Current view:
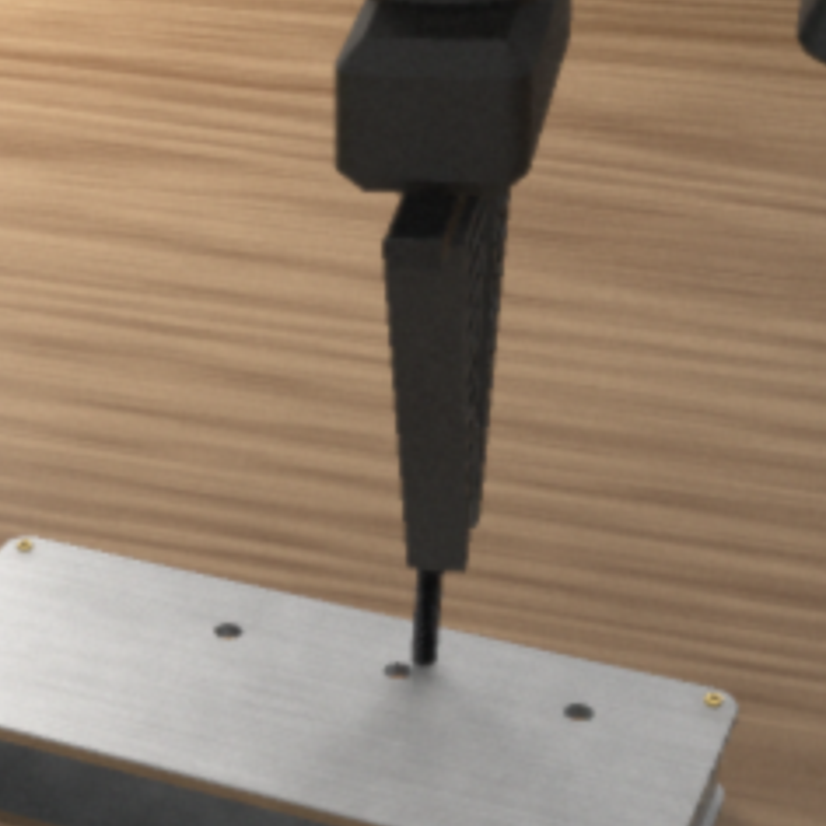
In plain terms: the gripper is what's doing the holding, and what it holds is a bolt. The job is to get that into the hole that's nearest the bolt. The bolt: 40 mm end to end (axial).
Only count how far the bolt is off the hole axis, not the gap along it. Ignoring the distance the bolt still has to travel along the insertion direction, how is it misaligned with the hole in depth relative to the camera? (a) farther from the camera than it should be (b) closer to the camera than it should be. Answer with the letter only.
a

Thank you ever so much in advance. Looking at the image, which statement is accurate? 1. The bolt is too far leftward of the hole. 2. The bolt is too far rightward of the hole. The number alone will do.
2
